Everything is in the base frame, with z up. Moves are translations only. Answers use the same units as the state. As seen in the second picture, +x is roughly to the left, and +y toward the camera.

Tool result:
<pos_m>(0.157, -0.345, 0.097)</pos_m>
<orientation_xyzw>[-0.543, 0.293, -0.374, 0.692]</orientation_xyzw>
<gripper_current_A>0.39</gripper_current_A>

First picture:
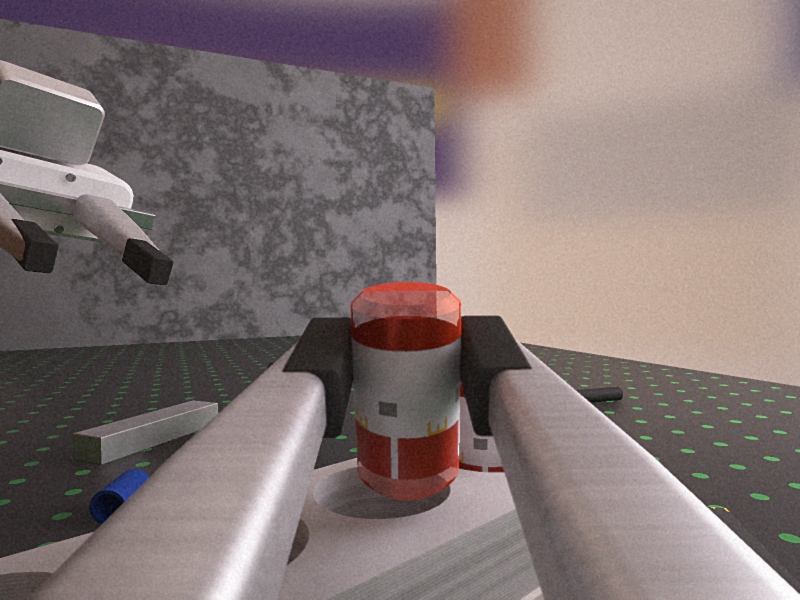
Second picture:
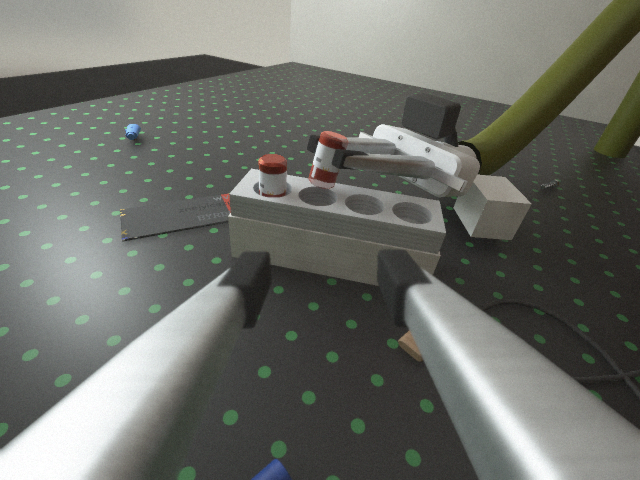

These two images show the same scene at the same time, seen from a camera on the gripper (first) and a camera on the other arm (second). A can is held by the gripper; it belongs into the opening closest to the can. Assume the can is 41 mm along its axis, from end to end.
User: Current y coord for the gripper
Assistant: -0.345 m

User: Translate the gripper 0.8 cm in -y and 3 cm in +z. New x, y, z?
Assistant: (0.157, -0.353, 0.127)
